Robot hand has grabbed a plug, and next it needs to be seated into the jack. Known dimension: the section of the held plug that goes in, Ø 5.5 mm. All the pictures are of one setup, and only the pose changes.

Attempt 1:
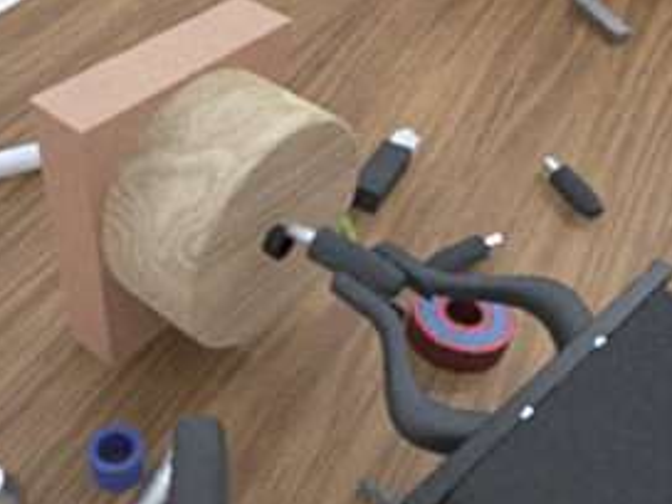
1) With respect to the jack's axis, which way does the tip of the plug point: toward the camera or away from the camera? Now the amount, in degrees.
Toward, 2°
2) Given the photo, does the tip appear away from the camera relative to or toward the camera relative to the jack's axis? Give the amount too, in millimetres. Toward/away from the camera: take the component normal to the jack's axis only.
Toward, 7.4 mm
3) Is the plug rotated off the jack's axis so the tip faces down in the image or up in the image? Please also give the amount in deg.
Down, 3°
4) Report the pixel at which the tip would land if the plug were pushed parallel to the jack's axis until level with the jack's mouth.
[287, 225]

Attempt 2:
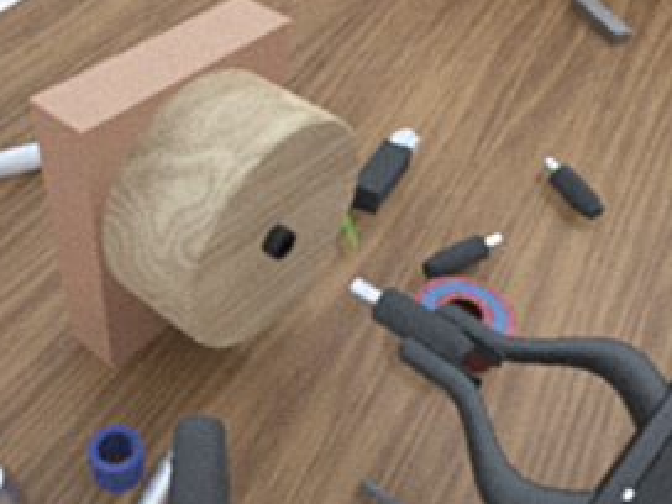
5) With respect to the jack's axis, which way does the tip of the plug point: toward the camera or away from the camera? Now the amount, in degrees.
0°
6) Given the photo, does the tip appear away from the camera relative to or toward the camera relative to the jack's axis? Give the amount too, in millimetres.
Toward, 1.5 mm
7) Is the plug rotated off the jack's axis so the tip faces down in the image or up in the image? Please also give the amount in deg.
0°
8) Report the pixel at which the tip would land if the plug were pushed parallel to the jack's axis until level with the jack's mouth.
[286, 241]

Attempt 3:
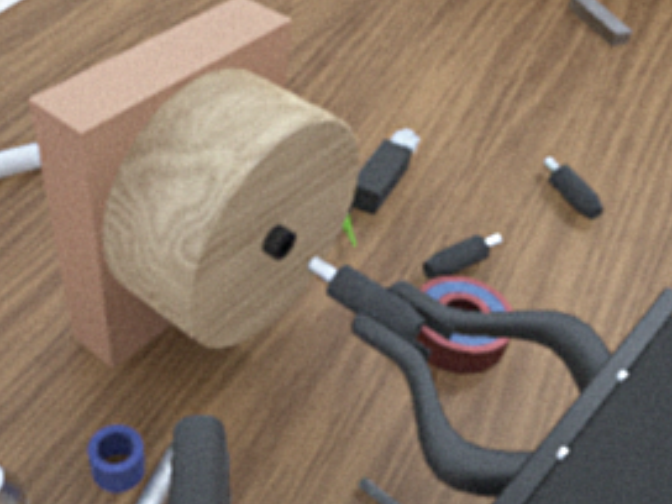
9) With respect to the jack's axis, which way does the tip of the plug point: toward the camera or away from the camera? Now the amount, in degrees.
0°
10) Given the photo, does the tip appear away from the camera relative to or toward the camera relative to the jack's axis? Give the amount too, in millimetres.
0.0 mm
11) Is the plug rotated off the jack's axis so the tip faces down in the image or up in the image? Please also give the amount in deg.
0°
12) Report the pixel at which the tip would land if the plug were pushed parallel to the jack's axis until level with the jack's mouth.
[285, 246]

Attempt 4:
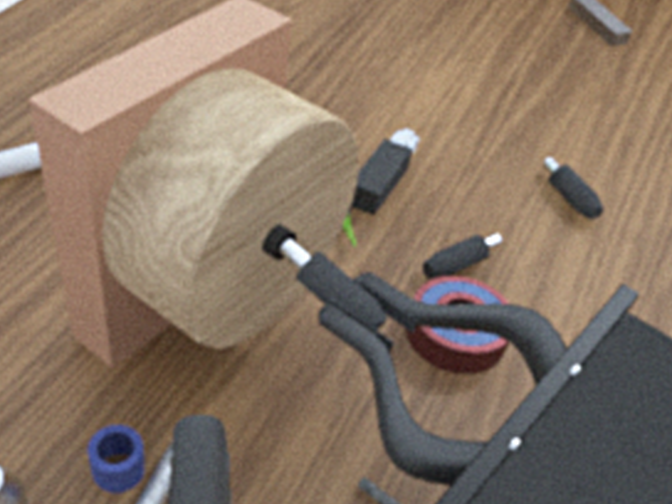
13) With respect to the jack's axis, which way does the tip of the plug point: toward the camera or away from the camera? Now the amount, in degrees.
Toward, 8°
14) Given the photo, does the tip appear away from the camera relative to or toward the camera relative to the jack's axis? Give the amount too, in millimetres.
Toward, 2.9 mm
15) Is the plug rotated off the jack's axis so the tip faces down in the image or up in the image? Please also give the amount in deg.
Up, 8°
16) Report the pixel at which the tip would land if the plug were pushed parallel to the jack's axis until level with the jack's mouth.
[282, 243]

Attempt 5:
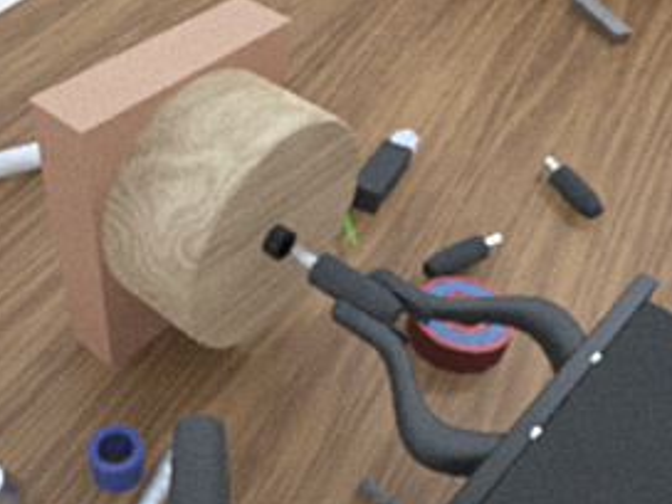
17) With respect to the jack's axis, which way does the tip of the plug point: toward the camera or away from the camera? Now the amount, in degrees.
0°
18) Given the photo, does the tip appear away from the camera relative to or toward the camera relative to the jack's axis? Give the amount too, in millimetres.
0.0 mm
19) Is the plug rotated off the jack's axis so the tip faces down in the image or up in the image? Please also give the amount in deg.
0°
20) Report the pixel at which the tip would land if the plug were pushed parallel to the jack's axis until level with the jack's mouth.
[285, 246]

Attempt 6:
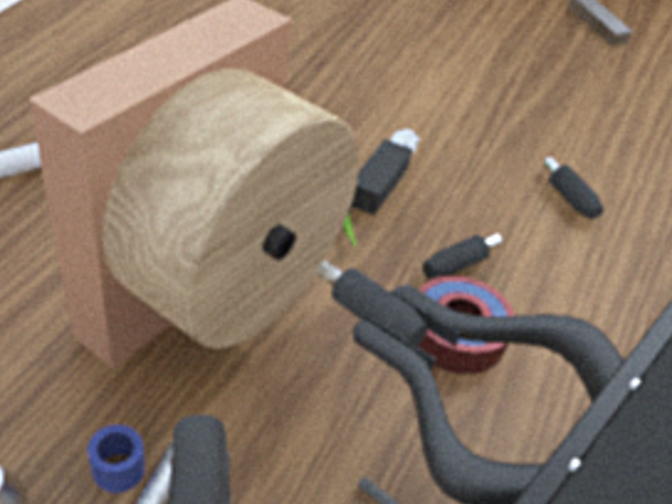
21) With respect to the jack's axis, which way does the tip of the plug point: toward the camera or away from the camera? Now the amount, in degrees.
Away, 11°
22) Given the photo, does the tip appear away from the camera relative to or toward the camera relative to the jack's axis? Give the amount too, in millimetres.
Toward, 1.3 mm
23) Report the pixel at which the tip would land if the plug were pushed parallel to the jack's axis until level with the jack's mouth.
[284, 244]

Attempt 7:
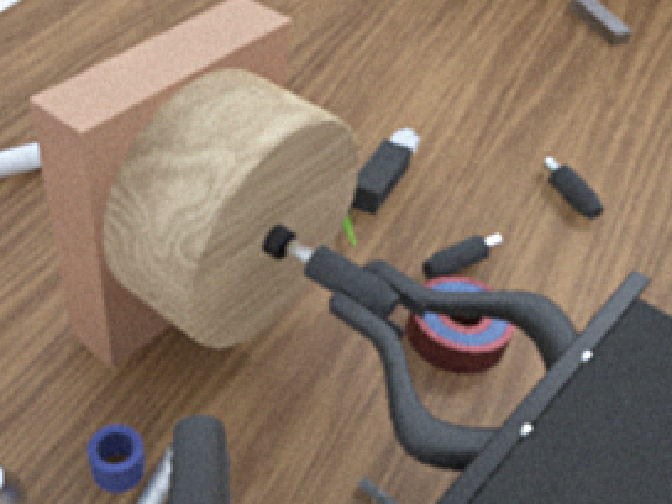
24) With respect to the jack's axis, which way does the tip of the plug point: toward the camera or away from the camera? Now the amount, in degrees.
Toward, 2°
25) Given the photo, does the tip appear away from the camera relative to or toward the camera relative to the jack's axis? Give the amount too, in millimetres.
Away, 0.9 mm
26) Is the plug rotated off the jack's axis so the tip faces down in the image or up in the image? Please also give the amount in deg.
Down, 2°
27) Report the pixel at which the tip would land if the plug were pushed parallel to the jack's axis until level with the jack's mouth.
[287, 244]
